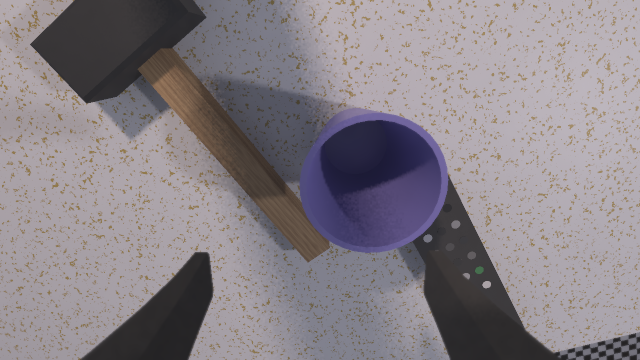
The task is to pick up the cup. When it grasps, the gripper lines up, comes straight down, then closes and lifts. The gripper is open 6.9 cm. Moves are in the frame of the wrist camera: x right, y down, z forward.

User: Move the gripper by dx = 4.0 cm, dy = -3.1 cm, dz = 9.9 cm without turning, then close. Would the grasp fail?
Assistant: No

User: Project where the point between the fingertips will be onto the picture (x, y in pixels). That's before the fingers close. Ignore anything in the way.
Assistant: (387, 178)

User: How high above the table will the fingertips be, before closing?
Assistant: 7.6 cm
